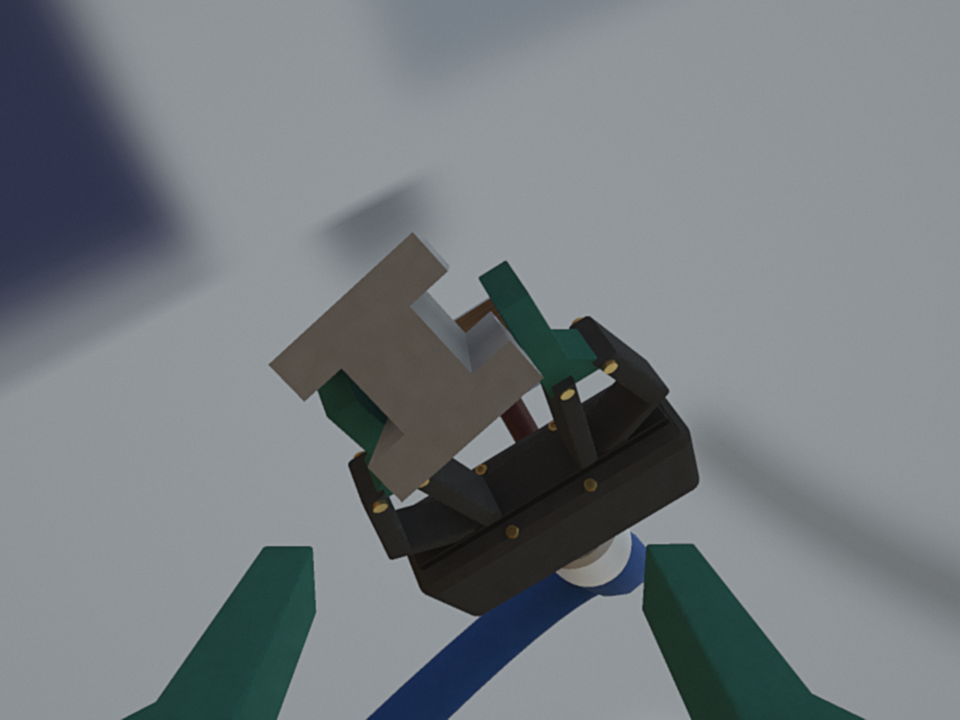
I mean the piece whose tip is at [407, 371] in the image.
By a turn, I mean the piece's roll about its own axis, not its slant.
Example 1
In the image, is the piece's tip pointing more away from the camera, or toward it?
toward

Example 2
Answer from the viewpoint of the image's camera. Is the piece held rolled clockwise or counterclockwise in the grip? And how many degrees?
10° counterclockwise

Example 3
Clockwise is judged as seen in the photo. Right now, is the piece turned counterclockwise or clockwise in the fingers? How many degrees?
10° counterclockwise

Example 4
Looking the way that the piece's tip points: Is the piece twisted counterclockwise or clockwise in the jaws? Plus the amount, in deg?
10° clockwise
